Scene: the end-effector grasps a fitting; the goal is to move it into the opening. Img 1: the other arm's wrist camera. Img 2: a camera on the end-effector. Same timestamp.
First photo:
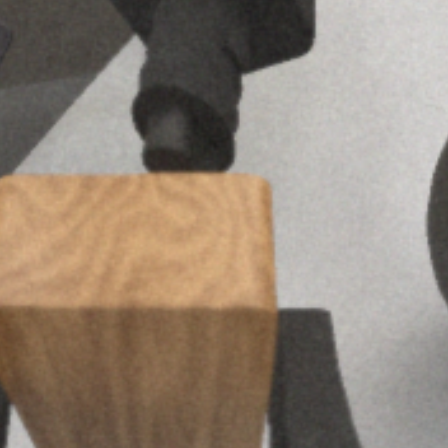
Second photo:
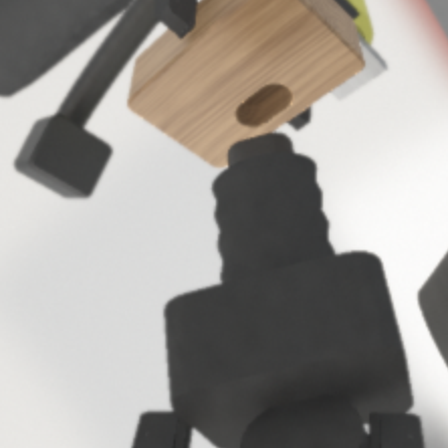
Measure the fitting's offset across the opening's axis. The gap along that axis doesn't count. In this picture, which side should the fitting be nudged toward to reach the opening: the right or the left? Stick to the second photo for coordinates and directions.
It should be nudged toward the right.
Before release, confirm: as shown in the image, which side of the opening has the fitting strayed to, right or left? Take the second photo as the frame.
Left
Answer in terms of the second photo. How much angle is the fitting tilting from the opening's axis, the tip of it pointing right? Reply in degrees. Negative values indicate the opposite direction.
-4
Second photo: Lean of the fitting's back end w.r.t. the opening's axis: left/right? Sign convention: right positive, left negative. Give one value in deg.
4
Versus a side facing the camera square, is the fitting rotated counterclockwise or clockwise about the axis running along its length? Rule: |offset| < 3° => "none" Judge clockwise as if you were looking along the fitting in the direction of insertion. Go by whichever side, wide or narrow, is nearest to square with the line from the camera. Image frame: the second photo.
counterclockwise
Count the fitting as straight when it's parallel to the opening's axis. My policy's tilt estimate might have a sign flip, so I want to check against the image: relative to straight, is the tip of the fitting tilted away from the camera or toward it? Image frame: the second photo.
The tip is tilted toward the camera.
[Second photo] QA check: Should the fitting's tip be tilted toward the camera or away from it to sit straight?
The tip should be tilted 4° away from the camera.
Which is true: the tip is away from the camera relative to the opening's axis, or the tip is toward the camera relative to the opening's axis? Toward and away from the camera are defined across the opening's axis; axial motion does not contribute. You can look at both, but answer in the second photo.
toward
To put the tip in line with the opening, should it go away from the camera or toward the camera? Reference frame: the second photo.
away
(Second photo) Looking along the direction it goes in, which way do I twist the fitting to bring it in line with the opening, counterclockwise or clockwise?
Twist it 28° counterclockwise.
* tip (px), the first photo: [177, 176]
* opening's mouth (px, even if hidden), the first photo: [203, 280]
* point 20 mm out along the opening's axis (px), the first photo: [205, 166]
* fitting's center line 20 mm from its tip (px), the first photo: [192, 84]
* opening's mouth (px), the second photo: [264, 106]
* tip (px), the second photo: [259, 147]
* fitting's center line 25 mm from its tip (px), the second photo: [274, 243]
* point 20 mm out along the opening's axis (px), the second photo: [267, 163]
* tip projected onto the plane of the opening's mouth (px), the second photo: [256, 92]
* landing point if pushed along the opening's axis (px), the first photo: [173, 286]
